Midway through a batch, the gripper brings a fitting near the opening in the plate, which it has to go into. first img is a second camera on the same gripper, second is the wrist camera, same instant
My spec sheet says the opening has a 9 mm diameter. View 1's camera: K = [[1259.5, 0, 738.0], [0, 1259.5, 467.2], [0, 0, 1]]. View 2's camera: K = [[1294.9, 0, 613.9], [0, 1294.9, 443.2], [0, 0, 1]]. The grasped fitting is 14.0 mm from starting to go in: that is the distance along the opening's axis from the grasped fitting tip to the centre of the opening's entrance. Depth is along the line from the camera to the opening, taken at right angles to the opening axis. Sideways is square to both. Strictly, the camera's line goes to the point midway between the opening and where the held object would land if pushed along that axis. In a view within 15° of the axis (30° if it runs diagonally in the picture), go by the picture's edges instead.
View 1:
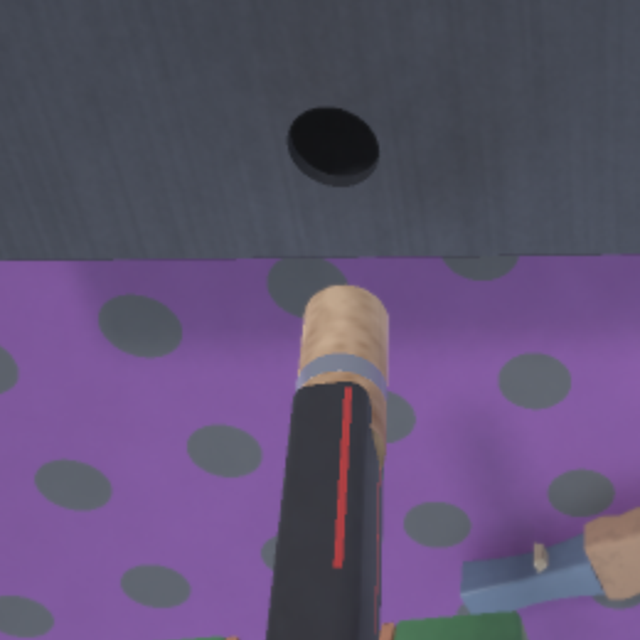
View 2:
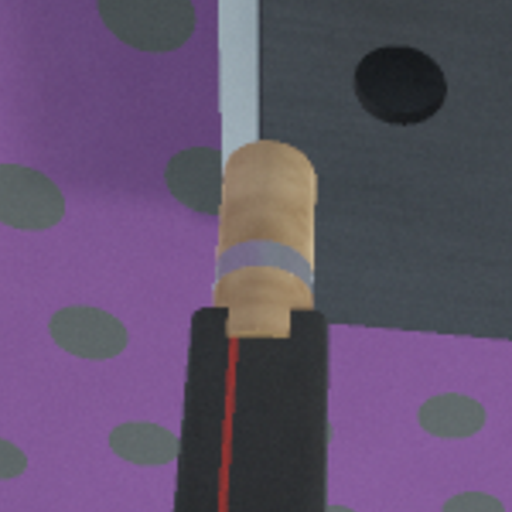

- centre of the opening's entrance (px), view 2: (400, 86)
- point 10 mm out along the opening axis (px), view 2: (395, 148)
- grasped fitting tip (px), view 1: (346, 317)
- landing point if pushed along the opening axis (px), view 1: (363, 239)
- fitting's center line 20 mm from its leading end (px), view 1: (338, 441)
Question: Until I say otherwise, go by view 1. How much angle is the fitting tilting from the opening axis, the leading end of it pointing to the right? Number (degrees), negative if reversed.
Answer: -4.0
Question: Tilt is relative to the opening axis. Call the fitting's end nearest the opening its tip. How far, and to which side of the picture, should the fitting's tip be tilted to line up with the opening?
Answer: 4.0° to the right
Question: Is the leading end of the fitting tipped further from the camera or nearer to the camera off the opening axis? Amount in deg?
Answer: 5.4° further
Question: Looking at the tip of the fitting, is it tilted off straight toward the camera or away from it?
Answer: Away
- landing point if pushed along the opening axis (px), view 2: (285, 83)
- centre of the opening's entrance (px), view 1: (333, 147)
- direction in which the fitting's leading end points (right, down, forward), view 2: [-0.11, -0.81, 0.57]
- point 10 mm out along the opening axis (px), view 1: (319, 200)
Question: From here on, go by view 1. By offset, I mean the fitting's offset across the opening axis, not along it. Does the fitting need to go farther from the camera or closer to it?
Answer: Closer to the camera, by 9.8 mm.
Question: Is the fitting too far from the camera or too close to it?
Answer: Too far from the camera, by 9.8 mm.
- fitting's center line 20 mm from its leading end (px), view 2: (260, 345)
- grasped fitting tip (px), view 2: (270, 172)
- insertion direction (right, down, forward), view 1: [-0.10, -0.68, 0.72]
